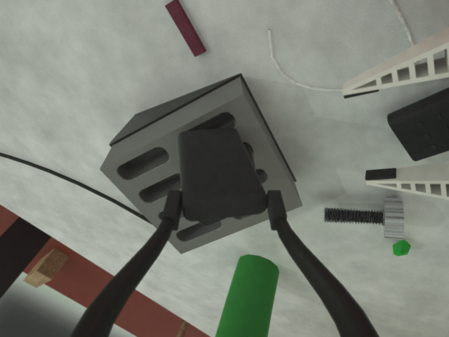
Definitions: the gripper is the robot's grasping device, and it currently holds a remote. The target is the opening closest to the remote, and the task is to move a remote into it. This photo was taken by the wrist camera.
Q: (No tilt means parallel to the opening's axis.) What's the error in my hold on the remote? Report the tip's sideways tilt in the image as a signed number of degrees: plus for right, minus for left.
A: -8°

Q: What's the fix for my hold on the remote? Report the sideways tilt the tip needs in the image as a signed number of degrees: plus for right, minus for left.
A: 8°

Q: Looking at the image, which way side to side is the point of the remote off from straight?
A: Left

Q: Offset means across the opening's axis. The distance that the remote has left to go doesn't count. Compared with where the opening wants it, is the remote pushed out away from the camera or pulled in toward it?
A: Pushed out

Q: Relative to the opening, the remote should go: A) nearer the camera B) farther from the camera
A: A

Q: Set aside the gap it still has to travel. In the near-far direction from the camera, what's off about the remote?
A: It's too far from the camera.

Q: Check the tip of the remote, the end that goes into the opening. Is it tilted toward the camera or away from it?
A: Away from it

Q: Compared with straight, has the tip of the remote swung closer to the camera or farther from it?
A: farther

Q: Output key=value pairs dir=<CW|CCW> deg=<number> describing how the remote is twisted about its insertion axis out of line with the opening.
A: dir=CW deg=29

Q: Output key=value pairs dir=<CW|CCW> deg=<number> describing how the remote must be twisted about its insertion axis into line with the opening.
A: dir=CCW deg=29

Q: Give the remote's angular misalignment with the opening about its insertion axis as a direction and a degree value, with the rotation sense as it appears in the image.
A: clockwise 29 deg
